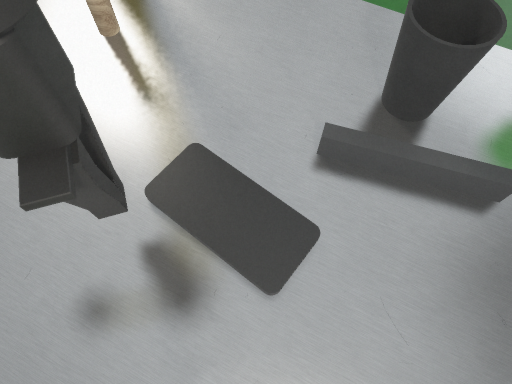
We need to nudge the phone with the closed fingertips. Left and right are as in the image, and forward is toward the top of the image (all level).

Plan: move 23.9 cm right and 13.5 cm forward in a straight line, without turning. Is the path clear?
No.
